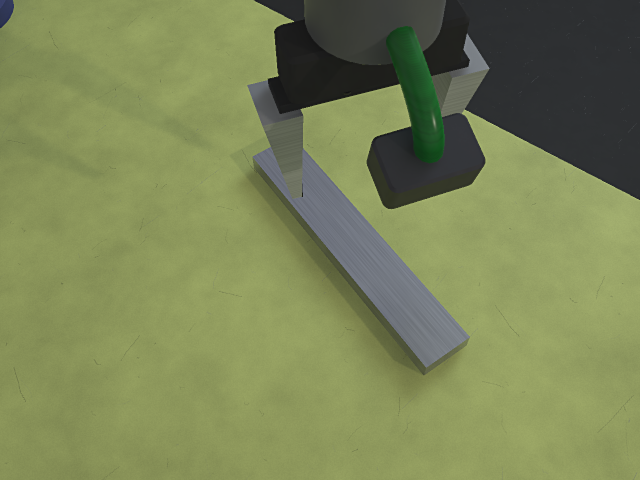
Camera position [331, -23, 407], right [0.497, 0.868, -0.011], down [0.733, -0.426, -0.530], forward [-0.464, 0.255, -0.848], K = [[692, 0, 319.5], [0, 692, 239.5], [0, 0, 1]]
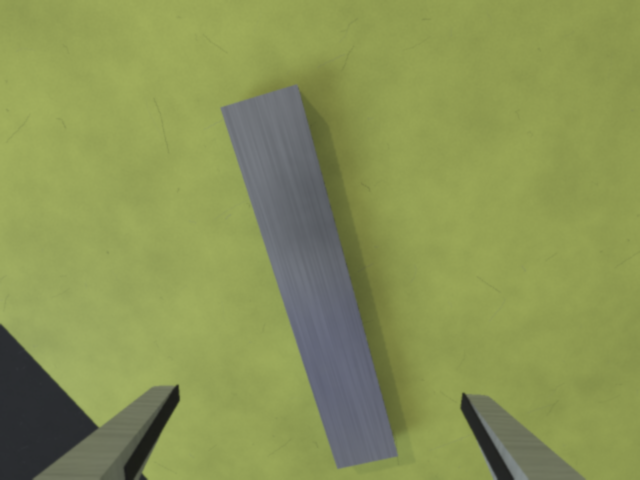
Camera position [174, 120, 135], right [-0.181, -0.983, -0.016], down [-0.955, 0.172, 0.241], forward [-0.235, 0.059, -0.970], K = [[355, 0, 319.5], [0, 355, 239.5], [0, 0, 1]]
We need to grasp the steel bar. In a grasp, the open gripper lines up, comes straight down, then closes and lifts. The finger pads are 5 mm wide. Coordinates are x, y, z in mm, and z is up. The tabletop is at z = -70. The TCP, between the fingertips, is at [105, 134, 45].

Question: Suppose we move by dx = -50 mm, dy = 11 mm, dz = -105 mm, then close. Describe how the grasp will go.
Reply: It swings in the fingers, since they grip too far from its center of mass.

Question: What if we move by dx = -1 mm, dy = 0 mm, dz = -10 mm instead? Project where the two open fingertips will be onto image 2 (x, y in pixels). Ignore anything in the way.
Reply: [192, 373] and [449, 381]

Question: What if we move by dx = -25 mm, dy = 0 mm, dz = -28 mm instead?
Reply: [226, 398] and [439, 404]

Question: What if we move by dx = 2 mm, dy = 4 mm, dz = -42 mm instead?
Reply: [210, 323] and [413, 328]
